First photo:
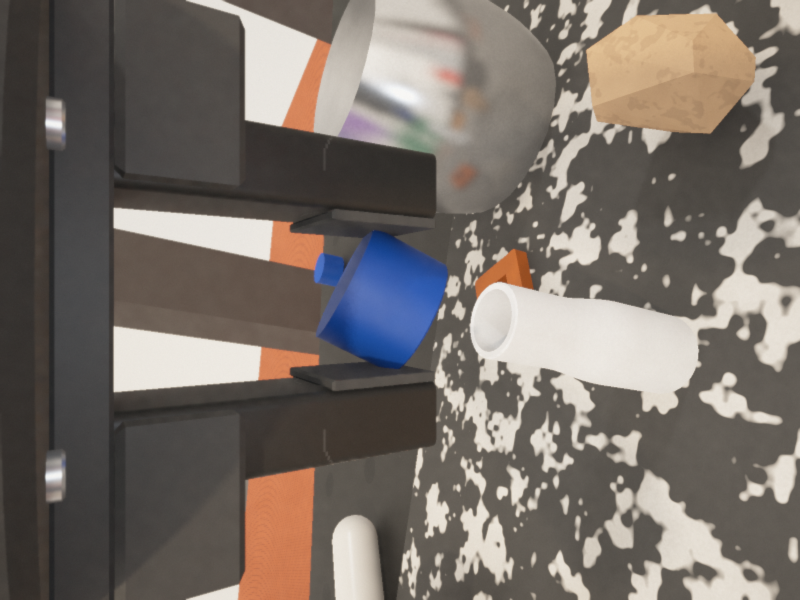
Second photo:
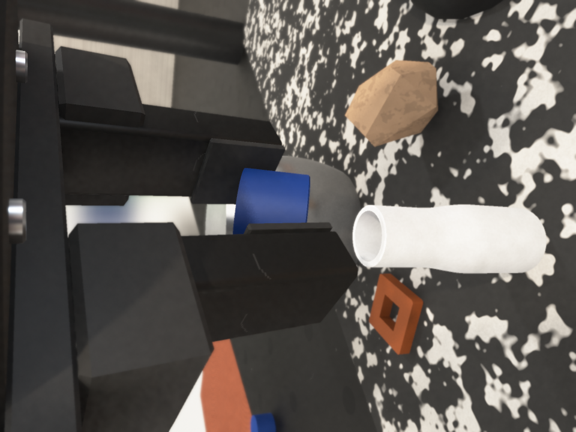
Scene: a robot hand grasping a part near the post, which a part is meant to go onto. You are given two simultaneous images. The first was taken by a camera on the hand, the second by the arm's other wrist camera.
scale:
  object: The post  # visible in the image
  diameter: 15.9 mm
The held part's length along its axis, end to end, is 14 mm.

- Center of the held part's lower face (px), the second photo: [304, 222]
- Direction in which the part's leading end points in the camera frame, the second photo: [0.99, 0.11, 0.00]
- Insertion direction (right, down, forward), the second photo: [0.94, 0.04, 0.34]
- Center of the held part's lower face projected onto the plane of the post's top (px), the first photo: [510, 335]
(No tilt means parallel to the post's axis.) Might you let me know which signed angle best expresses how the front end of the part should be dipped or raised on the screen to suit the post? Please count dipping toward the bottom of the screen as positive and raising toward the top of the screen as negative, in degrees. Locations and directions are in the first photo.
-16°
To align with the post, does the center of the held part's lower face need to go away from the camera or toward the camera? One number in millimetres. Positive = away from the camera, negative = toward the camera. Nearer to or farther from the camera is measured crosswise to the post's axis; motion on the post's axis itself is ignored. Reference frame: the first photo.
+7.1
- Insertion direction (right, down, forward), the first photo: [0.89, 0.18, 0.42]
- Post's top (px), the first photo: [491, 320]
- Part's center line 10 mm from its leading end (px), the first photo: [366, 292]
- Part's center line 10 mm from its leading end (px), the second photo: [259, 217]
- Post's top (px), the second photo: [367, 236]
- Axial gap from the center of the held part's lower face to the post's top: 20.5 mm
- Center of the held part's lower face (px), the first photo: [416, 318]
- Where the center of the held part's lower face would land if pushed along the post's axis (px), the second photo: [383, 225]
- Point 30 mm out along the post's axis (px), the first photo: [355, 293]
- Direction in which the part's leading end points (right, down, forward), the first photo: [0.87, 0.45, 0.20]
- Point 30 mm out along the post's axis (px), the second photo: [254, 232]
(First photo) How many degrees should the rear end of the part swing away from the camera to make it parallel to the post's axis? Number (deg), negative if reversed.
-13
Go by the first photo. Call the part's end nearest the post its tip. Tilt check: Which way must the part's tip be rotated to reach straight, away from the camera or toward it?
The tip must be rotated 13° away from the camera.
